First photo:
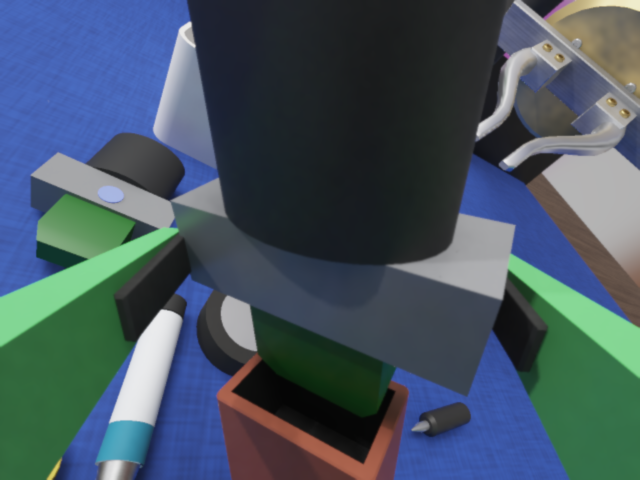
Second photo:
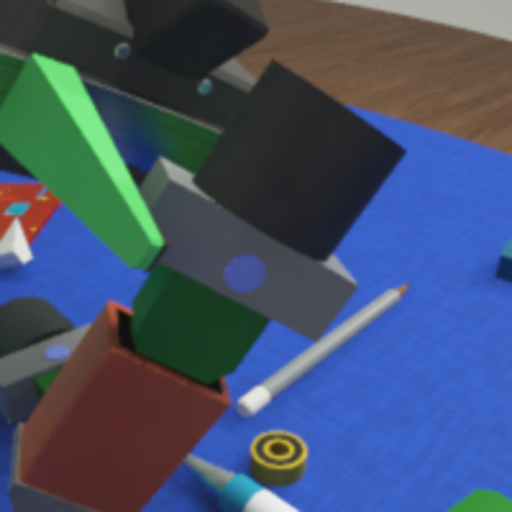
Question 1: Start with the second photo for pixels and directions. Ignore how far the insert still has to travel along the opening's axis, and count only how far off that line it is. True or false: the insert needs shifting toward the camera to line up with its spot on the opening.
False
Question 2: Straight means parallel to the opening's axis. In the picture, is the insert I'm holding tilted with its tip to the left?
No
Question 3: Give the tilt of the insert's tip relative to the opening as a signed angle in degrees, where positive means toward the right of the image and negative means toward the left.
+4°
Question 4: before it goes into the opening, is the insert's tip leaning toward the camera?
yes
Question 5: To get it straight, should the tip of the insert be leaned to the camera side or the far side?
Lean it 5° to the far side.
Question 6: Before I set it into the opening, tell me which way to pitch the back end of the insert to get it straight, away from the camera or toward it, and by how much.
Toward the camera by 5°
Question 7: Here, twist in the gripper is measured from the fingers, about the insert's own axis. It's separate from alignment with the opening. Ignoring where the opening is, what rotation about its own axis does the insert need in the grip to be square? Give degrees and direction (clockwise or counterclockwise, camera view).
26° counterclockwise
